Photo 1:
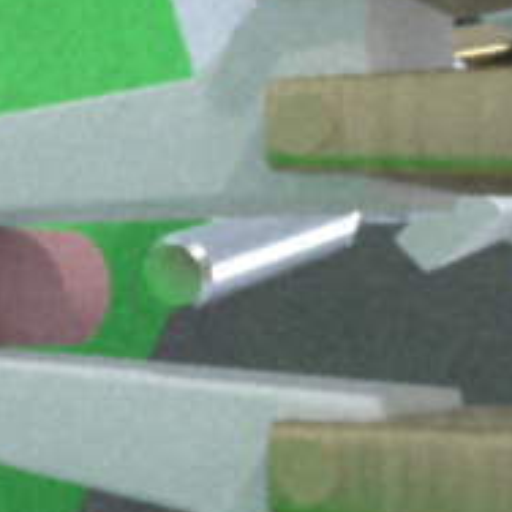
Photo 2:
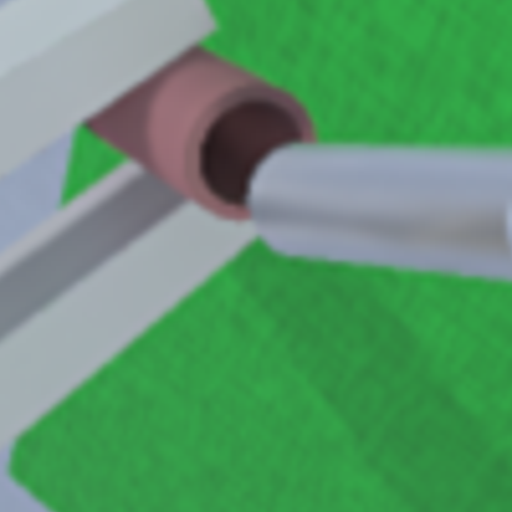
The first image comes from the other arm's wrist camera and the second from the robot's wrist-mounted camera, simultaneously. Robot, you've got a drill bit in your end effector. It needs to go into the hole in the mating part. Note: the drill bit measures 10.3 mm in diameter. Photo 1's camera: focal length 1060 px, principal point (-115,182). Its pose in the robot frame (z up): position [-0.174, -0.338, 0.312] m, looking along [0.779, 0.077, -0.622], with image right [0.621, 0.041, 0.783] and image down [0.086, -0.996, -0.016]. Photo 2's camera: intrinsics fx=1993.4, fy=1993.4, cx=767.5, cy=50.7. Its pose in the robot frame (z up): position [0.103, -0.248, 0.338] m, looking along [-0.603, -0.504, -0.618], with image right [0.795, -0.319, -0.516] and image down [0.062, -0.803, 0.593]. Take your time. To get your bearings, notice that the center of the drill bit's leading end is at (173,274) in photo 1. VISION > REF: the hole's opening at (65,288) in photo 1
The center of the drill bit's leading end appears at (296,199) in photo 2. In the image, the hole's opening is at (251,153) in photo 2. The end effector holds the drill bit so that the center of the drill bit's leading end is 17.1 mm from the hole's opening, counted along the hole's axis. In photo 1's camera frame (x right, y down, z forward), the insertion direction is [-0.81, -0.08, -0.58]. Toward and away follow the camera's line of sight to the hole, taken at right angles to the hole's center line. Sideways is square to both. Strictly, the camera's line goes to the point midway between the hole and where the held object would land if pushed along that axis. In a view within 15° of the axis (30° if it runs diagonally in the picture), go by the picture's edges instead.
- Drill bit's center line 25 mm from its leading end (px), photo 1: (263,242)
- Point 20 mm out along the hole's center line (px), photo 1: (170,291)
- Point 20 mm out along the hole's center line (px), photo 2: (345,209)
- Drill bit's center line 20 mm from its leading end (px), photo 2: (403,206)
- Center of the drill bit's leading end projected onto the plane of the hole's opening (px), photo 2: (218,151)
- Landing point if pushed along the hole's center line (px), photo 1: (82,270)
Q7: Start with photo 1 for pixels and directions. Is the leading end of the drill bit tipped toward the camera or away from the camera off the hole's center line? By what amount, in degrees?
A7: Toward, 7 deg
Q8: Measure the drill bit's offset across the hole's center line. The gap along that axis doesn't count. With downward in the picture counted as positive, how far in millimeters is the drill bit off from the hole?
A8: -2.2 mm
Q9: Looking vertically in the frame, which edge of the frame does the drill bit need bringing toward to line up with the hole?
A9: The bottom edge
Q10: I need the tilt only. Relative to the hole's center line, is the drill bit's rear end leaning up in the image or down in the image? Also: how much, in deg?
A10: Up, 12 deg
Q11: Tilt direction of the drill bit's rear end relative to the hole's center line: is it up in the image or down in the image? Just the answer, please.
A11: Up
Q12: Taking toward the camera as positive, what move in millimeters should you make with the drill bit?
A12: -2.7 mm
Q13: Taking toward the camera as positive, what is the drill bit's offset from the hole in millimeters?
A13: 2.7 mm
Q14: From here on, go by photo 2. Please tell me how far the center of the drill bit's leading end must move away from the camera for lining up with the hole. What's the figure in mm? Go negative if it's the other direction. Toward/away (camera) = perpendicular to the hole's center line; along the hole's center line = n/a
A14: 3.2
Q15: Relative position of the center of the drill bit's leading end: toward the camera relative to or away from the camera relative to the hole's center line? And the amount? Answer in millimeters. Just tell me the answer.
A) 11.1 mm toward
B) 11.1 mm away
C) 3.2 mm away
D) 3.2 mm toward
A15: D
